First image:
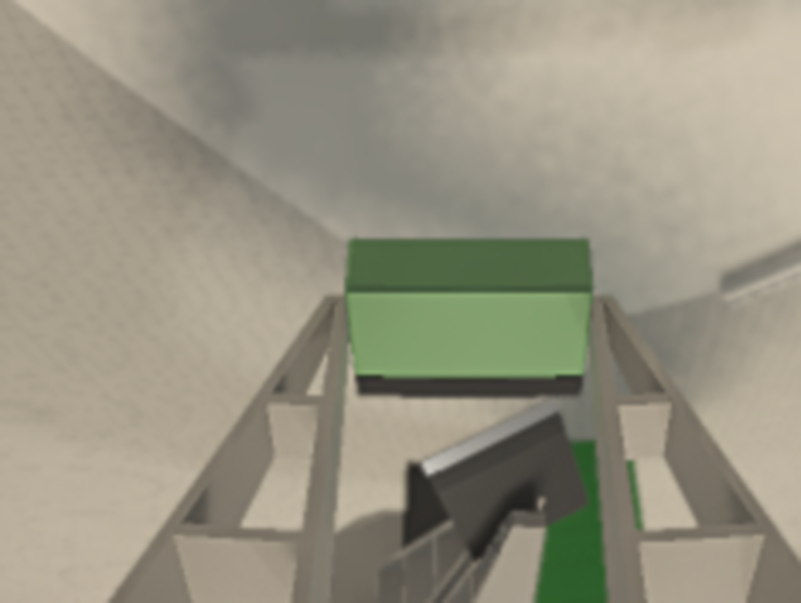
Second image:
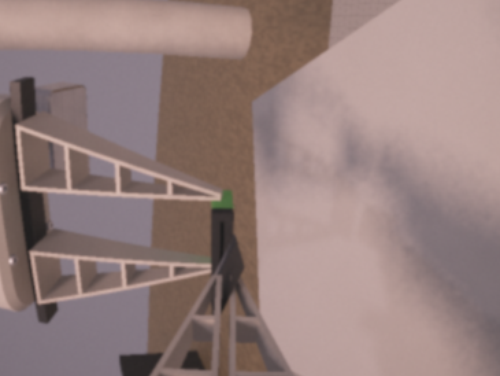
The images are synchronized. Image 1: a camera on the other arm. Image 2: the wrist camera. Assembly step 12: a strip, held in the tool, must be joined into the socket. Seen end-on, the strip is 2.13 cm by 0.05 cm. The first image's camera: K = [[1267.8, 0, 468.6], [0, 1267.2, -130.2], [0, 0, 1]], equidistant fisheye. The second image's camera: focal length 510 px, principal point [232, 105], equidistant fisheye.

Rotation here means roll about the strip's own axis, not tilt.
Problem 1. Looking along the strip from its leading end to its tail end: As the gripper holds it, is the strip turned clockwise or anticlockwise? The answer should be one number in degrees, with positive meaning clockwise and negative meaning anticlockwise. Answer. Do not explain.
-23
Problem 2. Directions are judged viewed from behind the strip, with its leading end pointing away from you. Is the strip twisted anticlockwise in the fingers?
no
